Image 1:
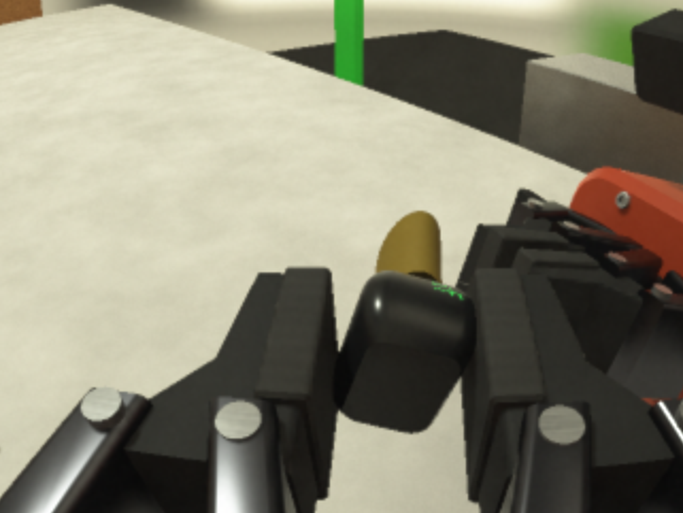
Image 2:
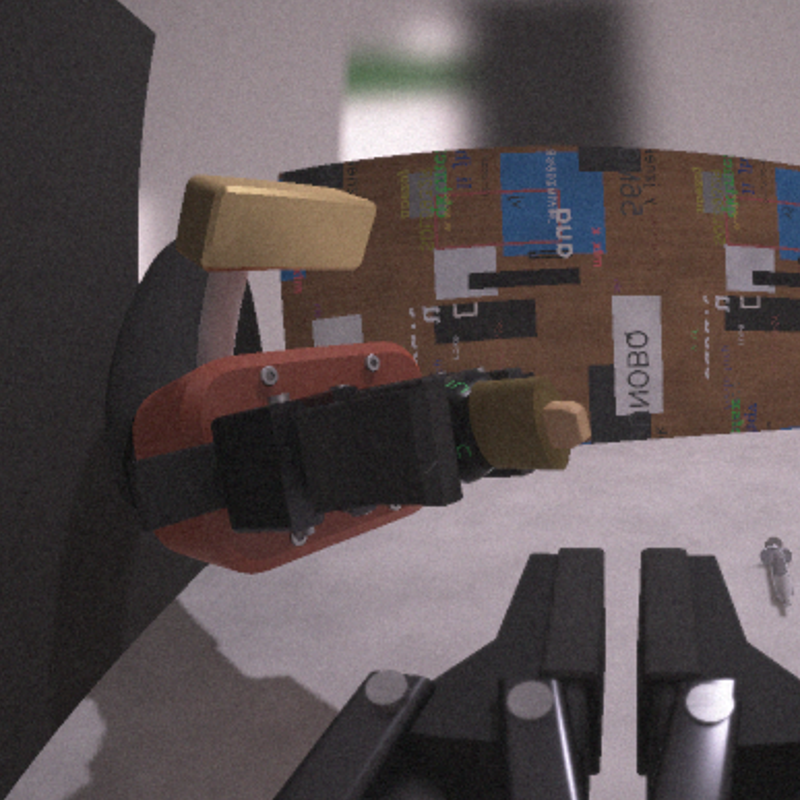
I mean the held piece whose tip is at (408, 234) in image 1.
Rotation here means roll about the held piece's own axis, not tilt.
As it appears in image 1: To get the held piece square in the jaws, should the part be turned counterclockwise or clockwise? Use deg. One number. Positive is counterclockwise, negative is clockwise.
17
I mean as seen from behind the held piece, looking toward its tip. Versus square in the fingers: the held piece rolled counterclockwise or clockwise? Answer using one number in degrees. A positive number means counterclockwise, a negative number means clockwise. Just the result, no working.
-17
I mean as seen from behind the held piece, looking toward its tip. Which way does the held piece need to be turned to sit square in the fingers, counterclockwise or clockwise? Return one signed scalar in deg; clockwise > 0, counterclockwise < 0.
-17
